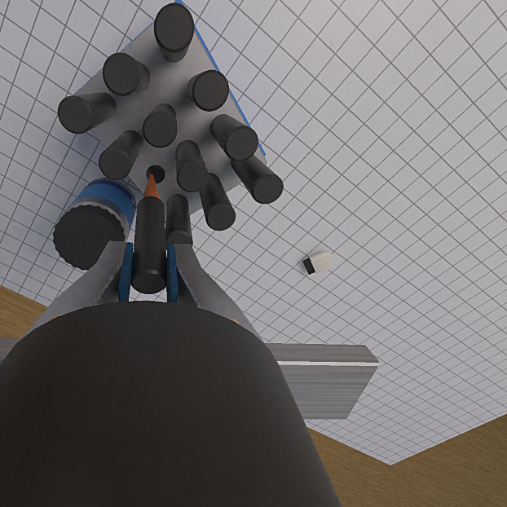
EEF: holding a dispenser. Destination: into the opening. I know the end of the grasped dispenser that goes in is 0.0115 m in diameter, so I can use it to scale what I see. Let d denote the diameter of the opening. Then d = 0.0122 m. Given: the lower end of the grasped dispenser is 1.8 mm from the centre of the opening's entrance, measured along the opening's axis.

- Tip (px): (151,175)
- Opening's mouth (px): (155,174)
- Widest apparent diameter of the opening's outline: 19 px
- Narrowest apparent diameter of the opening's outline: 19 px
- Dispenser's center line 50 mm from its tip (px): (150,223)
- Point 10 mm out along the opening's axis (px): (154,179)
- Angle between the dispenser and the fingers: 12°
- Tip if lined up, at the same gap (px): (155,175)
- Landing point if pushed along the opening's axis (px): (151,174)
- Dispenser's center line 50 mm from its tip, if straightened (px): (143,206)
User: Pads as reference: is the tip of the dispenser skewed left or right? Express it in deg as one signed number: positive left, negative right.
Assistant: +1
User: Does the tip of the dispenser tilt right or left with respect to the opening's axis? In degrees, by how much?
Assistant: Left, 6°
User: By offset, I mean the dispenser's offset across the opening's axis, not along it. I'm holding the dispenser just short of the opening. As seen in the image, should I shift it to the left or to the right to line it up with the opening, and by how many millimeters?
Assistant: To the right, 2.4 mm
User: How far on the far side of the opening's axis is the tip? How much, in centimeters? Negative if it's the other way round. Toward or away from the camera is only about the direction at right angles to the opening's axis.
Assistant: +0.08
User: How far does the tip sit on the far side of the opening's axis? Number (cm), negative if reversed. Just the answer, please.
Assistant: +0.08
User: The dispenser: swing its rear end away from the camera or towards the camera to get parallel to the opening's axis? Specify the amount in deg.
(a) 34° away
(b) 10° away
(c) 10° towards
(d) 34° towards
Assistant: c
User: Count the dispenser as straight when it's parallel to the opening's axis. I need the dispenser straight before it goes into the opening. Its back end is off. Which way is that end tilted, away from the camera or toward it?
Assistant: Away from the camera.
